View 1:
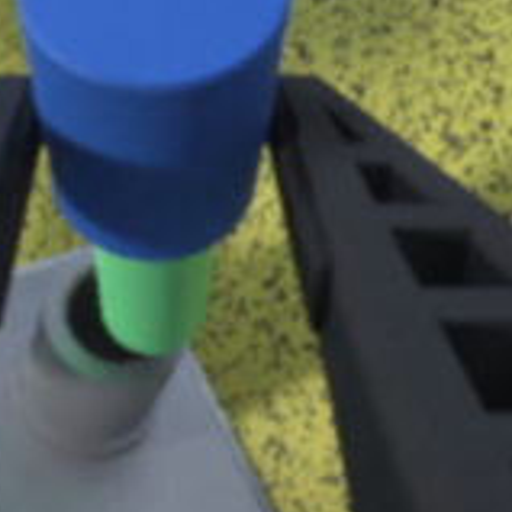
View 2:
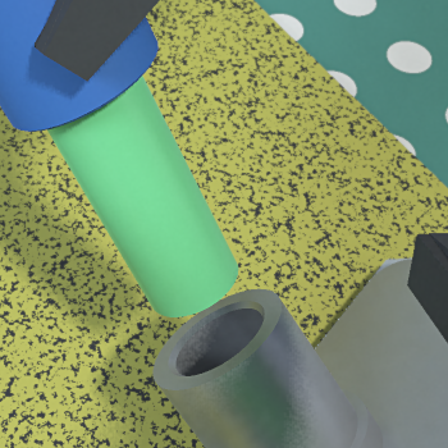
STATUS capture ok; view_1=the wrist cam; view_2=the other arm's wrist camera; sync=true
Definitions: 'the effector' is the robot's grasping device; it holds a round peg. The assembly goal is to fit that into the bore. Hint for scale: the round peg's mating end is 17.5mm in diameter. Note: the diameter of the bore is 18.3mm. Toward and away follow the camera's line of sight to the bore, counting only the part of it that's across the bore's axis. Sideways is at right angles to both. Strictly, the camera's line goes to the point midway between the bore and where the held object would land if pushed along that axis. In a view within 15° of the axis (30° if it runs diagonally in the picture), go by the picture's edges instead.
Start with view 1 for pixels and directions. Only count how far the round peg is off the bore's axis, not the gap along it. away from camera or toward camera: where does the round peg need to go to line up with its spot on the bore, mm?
away from camera, 1.0 mm
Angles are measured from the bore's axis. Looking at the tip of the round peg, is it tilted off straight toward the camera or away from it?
Away
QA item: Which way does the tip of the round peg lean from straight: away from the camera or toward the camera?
The tip leans 9° away from the camera.
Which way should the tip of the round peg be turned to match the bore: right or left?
Left
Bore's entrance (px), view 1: (119, 311)
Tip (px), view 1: (154, 303)
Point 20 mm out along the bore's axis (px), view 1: (143, 255)
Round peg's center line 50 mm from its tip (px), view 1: (154, 141)
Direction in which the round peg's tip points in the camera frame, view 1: [0.00, 0.57, 0.82]
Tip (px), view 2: (193, 283)
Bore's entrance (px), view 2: (215, 337)
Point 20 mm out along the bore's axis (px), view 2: (154, 252)
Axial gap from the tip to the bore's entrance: 9.4 mm
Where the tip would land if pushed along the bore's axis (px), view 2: (220, 321)
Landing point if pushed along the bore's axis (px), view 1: (142, 328)
